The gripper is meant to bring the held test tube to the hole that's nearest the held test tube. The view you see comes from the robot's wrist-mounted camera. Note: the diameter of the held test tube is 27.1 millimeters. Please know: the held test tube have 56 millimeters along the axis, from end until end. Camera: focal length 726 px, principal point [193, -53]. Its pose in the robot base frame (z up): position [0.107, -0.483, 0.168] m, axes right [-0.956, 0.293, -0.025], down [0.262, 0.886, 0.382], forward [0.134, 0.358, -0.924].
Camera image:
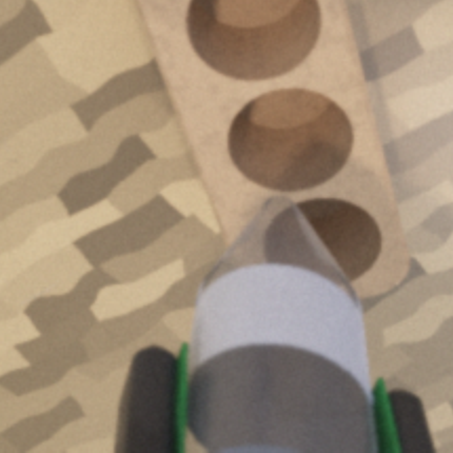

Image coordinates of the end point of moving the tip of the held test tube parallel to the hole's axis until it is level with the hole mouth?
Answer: [269, 118]

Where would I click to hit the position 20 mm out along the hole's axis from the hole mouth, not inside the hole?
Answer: [299, 201]

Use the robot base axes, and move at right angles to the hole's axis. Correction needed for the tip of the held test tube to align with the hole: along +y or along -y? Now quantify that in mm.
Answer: 8 mm +y

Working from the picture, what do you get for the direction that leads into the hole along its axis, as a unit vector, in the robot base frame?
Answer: [0.00, 0.00, -1.00]

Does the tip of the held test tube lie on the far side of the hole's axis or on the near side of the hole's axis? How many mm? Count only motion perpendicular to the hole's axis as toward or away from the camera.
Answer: 7 mm to the near side

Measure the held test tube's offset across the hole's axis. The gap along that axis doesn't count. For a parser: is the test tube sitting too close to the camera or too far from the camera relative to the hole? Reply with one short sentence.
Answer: It is too close to the camera.

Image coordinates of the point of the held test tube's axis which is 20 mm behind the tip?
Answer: [278, 291]

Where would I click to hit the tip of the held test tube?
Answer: [279, 209]

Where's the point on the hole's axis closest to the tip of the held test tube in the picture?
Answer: [304, 235]

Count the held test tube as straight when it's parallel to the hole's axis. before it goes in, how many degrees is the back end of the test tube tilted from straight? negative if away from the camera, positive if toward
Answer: +2°

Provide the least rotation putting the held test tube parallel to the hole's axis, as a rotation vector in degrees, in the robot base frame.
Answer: [-3, -5, 0]

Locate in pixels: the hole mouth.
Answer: [290, 141]

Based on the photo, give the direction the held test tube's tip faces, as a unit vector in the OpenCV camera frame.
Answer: [0.12, -0.36, 0.93]

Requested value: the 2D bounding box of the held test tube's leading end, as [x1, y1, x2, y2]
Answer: [262, 195, 297, 223]

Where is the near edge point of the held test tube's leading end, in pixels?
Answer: [277, 195]

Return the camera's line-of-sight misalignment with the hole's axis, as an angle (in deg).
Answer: 38

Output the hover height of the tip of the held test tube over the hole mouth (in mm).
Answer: 30

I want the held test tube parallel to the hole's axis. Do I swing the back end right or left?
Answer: right

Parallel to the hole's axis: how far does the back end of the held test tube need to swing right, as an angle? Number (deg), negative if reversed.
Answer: 5
